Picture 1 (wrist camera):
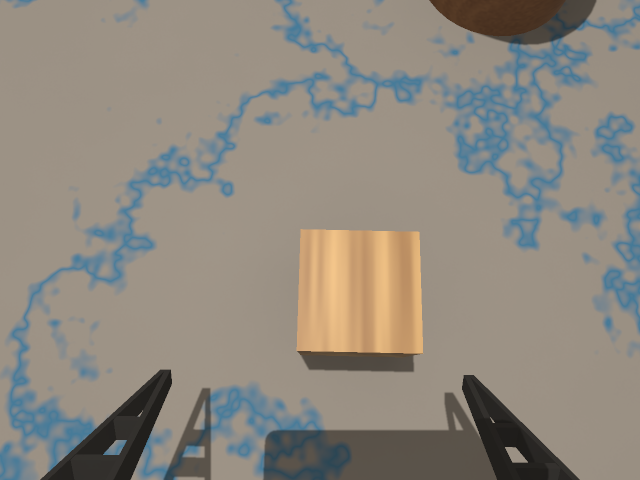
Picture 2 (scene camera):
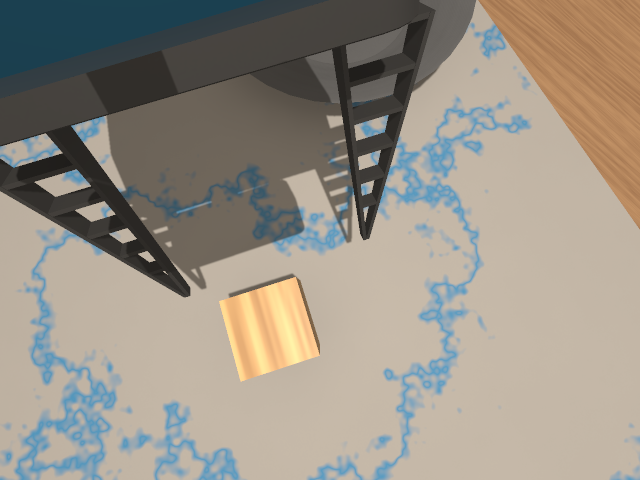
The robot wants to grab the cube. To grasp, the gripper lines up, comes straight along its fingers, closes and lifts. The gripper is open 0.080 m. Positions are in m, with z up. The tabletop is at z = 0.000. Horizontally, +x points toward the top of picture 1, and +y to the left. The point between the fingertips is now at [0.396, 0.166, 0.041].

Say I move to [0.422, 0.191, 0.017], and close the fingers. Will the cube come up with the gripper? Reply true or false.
false

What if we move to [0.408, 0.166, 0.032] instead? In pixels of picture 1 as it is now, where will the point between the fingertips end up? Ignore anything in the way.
[317, 335]

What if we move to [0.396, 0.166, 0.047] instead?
[317, 379]

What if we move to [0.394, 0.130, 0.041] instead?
[451, 385]

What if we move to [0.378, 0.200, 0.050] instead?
[180, 453]

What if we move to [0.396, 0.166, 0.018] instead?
[317, 378]

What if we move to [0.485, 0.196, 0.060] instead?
[213, 52]

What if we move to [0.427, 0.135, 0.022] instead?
[414, 280]

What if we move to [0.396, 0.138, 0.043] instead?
[423, 379]
